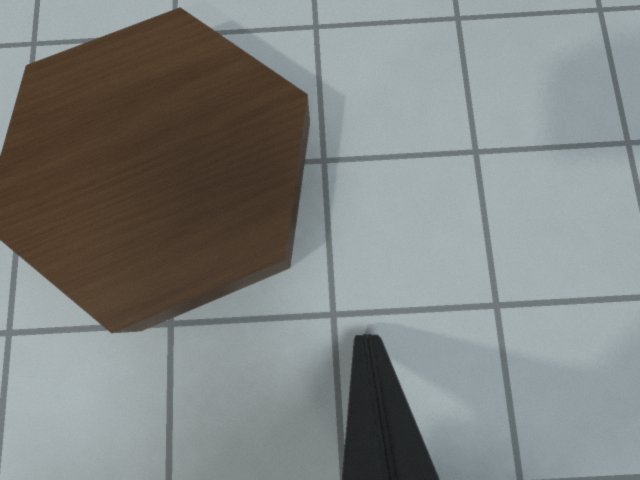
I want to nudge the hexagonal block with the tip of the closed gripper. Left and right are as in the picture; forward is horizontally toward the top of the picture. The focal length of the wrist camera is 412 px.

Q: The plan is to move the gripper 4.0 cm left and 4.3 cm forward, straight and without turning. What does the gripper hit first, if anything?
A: The hexagonal block

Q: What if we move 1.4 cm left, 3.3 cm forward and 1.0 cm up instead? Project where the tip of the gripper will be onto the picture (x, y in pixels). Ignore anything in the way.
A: [309, 205]
